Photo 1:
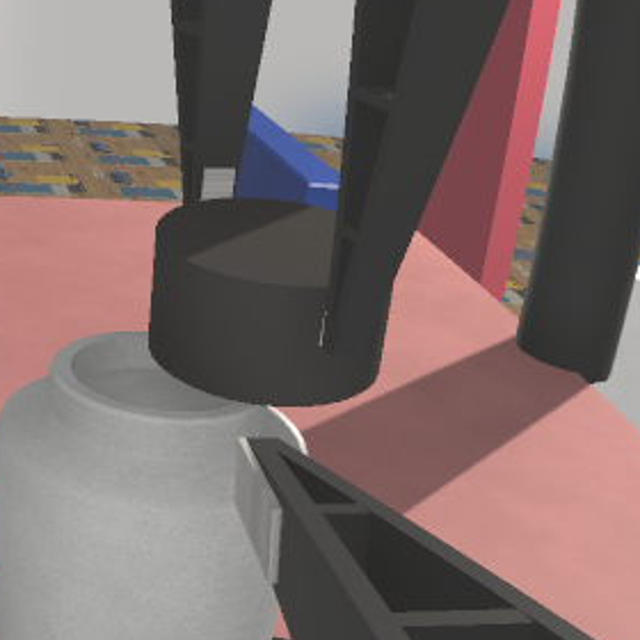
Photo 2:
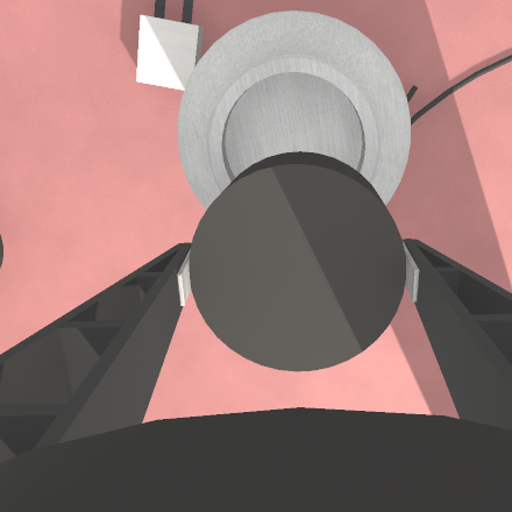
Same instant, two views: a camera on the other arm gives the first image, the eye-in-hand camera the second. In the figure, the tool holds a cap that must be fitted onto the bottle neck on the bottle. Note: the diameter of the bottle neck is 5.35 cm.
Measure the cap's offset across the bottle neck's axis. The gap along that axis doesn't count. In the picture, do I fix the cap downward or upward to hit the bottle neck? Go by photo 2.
Fix it upward in the picture.
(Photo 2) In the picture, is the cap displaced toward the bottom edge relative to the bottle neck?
Yes
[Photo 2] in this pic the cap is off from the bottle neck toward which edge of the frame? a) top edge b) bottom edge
b
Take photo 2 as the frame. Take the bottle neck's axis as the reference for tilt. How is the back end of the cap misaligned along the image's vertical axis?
Tilted up
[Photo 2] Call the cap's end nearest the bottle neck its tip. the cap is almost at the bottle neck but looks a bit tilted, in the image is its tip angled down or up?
its tip is angled down.
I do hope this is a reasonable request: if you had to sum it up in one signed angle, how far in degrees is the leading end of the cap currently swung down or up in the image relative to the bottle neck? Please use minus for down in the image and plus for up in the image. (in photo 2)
-3°
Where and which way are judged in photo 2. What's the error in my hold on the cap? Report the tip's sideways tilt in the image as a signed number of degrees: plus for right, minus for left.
2°
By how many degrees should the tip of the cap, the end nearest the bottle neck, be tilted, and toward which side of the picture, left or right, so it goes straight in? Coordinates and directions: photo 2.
2° to the left
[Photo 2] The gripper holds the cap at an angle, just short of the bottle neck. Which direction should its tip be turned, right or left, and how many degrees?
Left, 2 degrees
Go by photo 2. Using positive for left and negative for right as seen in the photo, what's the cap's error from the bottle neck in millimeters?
-2.2 mm
